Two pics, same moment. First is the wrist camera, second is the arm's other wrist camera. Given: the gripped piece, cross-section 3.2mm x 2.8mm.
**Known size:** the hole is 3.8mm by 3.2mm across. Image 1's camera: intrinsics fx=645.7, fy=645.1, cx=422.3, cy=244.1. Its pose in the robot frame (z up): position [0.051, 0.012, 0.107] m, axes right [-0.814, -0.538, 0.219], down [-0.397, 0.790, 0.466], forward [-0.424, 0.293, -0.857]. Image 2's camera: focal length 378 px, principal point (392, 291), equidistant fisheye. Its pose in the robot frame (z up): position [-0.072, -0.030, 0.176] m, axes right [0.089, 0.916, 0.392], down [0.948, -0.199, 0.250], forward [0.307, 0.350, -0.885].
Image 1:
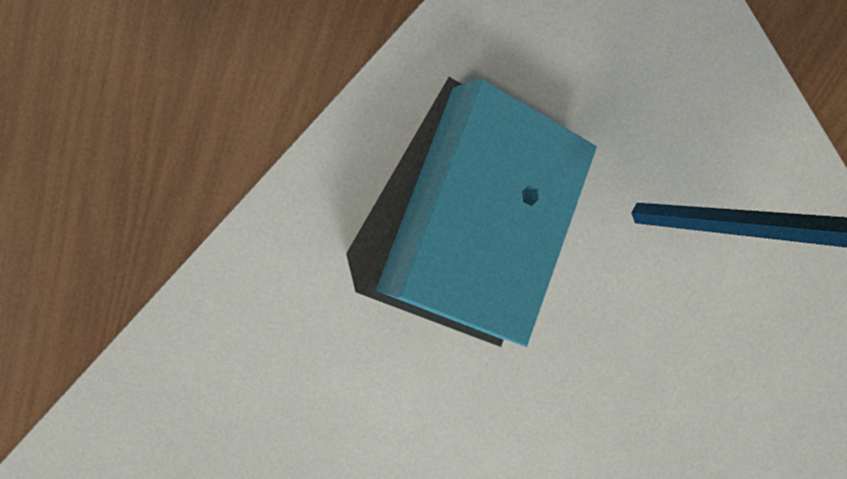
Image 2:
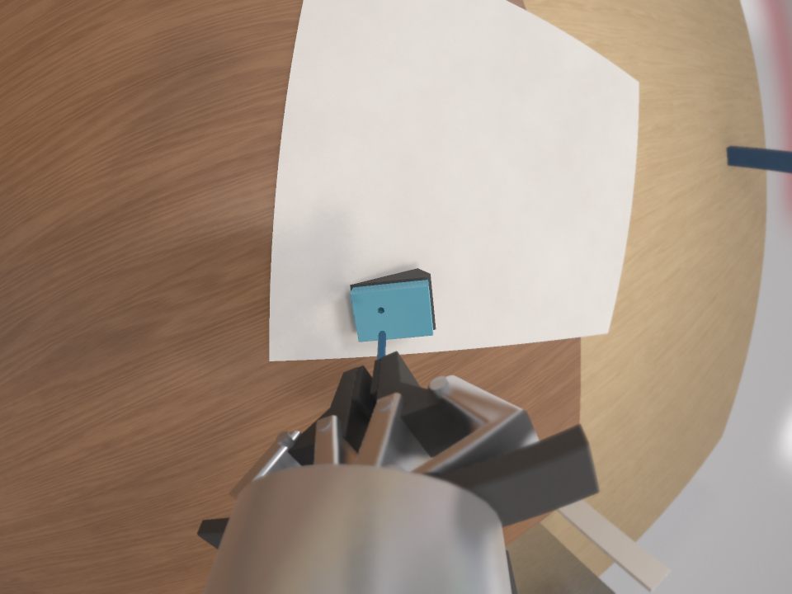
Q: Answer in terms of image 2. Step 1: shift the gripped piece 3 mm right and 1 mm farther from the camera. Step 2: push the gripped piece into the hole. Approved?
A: Not yet. That move goes the wrong way. Swing the gripped piece's back end 4° left, pivoting on its tip. Roll it 21° clockwise, as seen from its back end. Move the gripped piece 3 mm left and 1 mm farther from the camera. Then slide it straight in.
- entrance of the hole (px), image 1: (530, 195)
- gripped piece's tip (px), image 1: (639, 213)
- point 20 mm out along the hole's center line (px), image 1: (610, 192)
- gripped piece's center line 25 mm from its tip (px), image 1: (819, 229)
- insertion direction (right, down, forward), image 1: [-0.42, -0.05, 0.90]
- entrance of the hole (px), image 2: (380, 310)
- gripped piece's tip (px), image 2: (382, 333)
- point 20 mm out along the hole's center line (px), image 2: (376, 327)
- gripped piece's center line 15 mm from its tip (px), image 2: (381, 350)
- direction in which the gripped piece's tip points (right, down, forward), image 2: [-0.01, -0.34, 0.94]
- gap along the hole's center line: 27 mm
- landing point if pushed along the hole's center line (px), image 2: (387, 309)
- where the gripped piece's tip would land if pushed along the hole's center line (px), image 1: (524, 211)

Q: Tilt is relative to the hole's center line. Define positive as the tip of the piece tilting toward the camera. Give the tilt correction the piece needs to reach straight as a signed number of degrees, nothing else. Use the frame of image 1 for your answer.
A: 2

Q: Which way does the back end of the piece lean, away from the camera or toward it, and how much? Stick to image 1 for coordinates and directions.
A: Toward the camera, 2 degrees.
